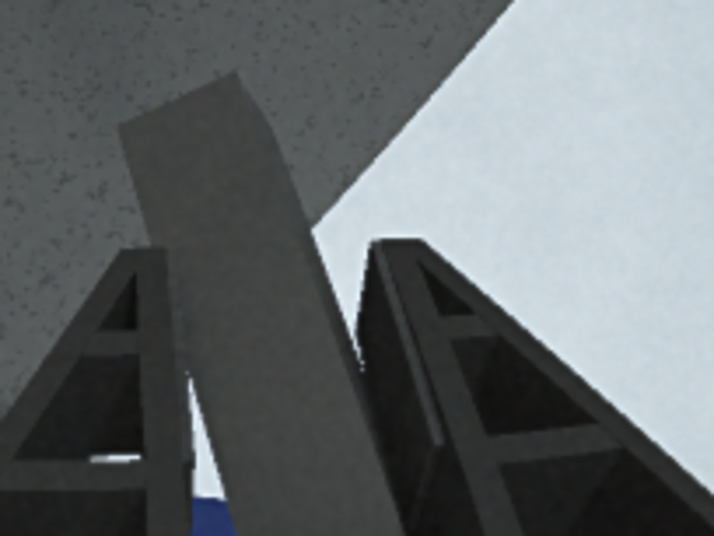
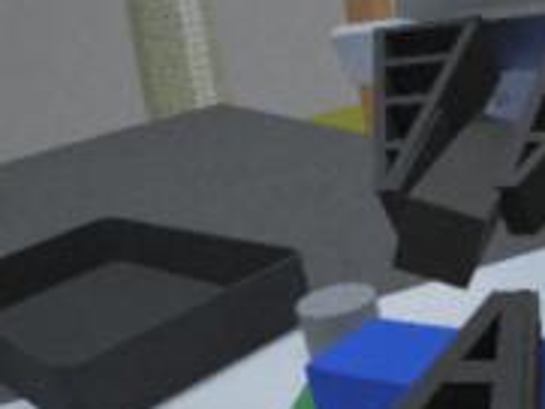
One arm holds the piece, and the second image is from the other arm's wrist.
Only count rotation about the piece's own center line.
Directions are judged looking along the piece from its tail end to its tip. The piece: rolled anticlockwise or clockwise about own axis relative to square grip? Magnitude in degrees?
anticlockwise, 24°
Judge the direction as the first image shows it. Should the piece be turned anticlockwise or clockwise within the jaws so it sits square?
clockwise
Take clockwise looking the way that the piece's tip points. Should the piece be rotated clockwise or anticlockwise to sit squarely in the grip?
clockwise
